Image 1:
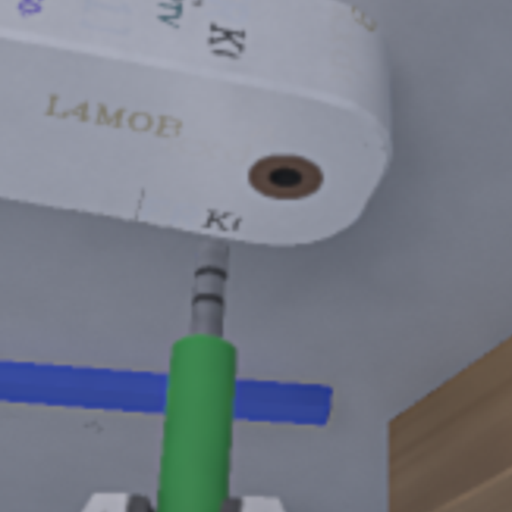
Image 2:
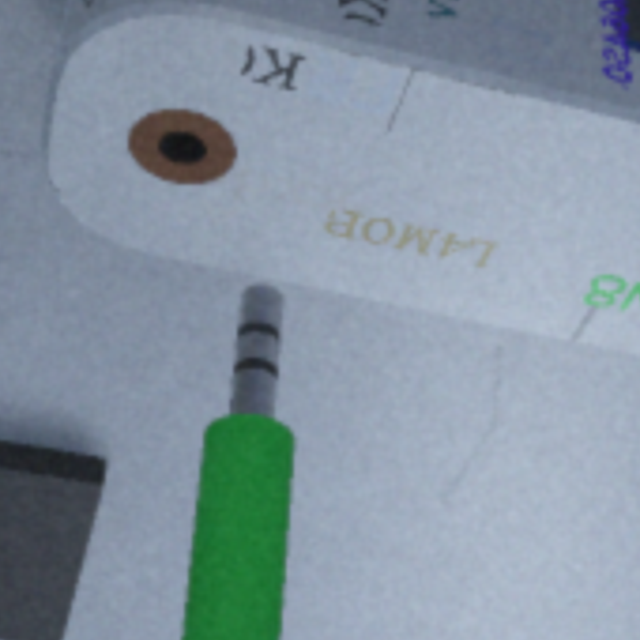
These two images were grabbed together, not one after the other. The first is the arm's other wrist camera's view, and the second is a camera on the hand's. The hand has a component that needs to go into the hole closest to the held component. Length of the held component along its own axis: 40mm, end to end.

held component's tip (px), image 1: (213, 244)
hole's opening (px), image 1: (285, 177)
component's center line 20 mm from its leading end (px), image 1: (200, 401)
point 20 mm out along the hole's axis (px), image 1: (278, 320)
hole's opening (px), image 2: (182, 147)
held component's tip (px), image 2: (262, 292)
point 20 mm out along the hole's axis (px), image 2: (155, 337)
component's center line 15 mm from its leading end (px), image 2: (248, 449)
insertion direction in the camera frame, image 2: [0.01, -0.83, 0.56]
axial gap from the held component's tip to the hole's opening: 12 mm
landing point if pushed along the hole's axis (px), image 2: (273, 179)
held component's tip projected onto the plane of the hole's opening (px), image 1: (221, 157)

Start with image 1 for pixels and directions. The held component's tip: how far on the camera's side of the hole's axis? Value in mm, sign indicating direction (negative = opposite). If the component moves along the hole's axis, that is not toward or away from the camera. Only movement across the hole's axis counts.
+3

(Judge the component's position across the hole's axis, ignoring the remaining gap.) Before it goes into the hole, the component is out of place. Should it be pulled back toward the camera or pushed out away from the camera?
Pushed out

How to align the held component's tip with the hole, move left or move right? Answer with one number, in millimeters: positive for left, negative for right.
-8

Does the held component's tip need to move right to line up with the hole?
yes

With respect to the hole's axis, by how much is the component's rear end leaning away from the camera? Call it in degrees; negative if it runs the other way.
-1

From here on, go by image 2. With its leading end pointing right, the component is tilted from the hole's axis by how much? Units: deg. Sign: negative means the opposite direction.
0
